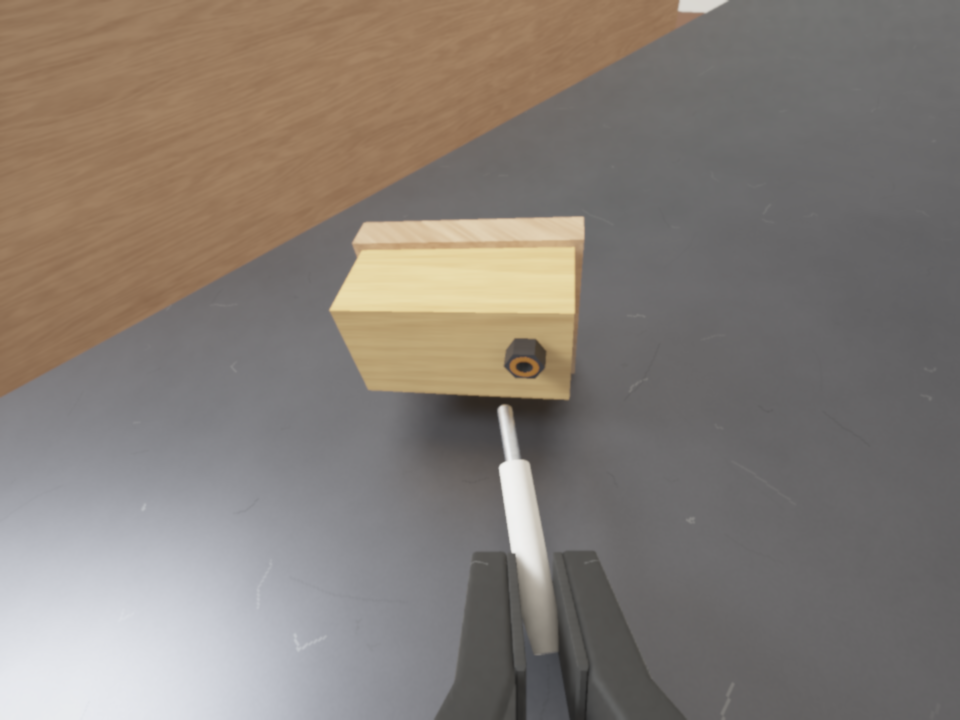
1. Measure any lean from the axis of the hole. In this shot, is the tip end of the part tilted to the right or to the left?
It's tilted to the left.
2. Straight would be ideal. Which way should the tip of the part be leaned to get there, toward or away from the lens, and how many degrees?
Away from the lens, 3°
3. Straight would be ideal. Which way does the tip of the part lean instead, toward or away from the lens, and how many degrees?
Toward the lens, 3°
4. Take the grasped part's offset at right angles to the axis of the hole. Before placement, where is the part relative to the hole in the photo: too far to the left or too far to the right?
It's too far to the left.
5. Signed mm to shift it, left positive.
-4.1 mm
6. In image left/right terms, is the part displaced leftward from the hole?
Yes
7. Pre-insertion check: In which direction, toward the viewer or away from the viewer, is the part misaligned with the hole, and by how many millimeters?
Away from the viewer, 15.0 mm
